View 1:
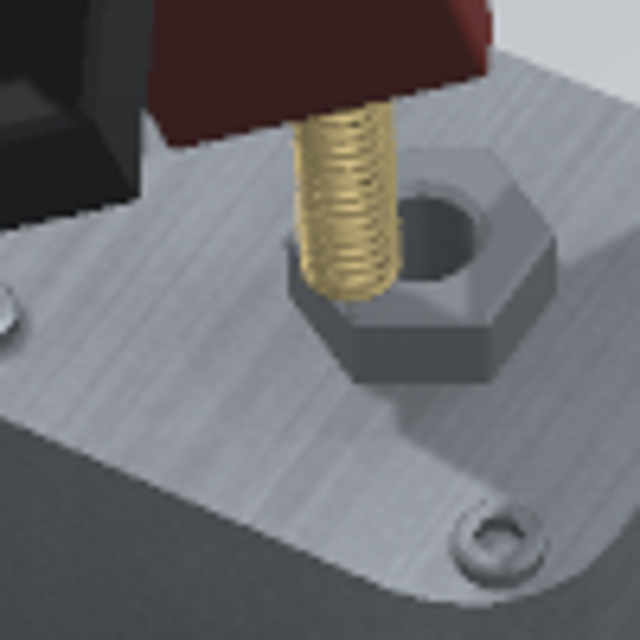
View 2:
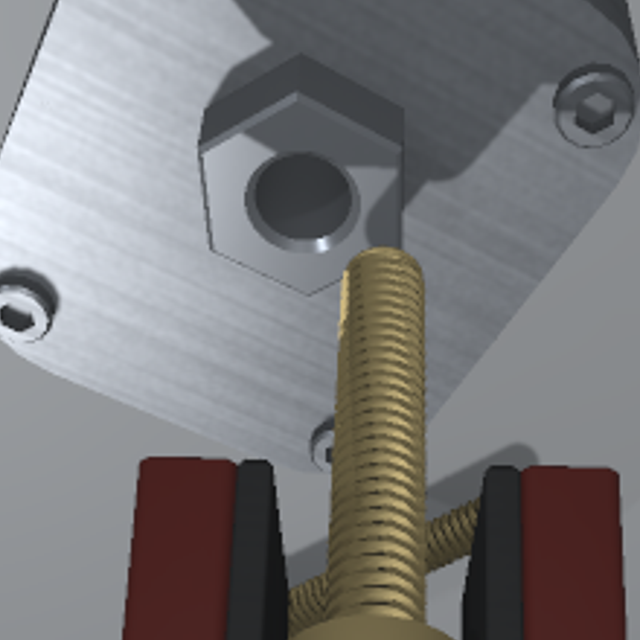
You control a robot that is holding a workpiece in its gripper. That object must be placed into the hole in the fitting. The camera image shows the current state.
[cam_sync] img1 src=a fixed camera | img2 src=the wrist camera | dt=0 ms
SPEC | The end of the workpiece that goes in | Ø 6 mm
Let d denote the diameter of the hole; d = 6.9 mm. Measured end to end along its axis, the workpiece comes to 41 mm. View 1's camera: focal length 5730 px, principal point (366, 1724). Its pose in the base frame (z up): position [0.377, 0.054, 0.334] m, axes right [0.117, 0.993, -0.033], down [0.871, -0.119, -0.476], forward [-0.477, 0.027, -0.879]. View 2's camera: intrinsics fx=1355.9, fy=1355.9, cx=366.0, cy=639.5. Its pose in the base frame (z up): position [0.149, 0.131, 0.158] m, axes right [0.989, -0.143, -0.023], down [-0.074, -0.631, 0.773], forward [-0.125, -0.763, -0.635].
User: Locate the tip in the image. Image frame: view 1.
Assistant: (350, 268)

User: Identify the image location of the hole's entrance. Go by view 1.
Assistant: (420, 231)

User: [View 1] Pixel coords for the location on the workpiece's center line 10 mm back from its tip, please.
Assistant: (344, 147)

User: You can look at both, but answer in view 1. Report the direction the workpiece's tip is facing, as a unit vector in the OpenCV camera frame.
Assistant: [0.03, 0.48, 0.88]

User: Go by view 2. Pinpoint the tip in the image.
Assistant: (383, 279)

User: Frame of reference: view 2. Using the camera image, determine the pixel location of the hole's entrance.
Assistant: (302, 203)

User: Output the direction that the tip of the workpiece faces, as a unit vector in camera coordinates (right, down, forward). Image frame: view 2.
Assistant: [0.02, -0.77, 0.63]

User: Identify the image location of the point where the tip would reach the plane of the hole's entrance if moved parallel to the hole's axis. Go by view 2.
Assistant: (384, 252)

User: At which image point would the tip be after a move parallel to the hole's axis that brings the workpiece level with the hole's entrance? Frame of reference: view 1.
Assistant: (352, 305)

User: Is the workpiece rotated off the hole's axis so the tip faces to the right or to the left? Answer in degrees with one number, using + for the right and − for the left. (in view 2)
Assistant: 0

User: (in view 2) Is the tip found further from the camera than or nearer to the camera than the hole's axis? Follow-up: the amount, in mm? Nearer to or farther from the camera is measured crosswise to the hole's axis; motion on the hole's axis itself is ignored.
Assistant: 3.6 mm further
